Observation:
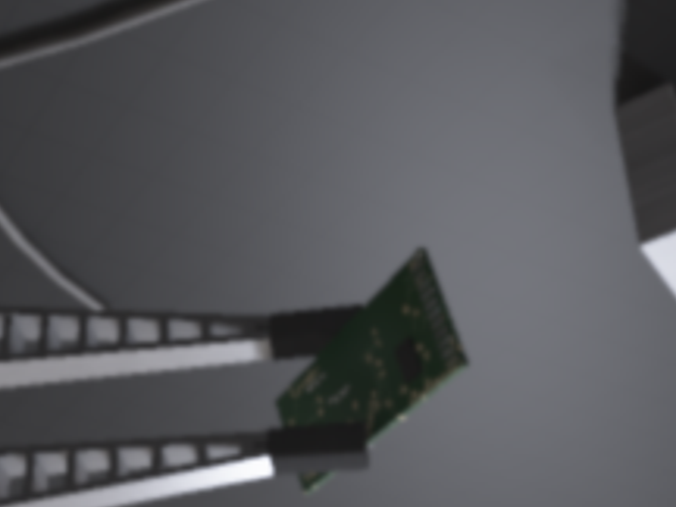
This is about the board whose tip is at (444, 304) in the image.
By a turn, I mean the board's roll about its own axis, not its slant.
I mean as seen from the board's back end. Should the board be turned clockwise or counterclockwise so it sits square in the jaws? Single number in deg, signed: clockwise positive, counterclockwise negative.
-19
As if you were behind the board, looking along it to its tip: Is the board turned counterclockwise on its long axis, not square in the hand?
No
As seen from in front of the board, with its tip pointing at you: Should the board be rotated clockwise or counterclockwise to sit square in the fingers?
Clockwise
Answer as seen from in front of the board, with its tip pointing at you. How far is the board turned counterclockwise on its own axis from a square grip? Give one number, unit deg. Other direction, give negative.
+19
